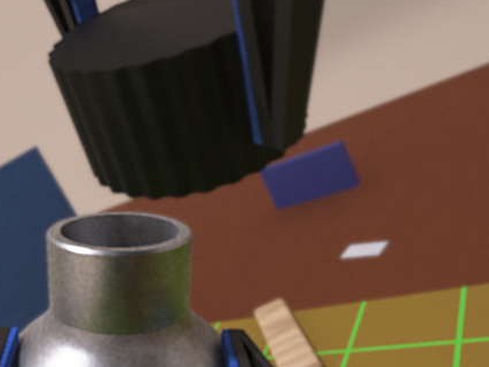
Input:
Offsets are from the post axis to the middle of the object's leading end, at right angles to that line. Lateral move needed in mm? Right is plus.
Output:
-13.5 mm
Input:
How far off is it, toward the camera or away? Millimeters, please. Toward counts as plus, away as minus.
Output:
+16.4 mm
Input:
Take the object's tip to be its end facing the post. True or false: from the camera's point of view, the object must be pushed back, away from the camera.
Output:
True
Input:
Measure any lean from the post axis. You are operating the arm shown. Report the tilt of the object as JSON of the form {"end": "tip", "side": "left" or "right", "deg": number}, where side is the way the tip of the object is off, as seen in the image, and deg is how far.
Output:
{"end": "tip", "side": "right", "deg": 17}
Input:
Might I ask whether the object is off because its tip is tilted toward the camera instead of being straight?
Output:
No
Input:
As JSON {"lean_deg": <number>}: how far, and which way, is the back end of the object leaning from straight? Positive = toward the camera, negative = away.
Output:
{"lean_deg": 20}
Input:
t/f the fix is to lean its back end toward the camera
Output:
false
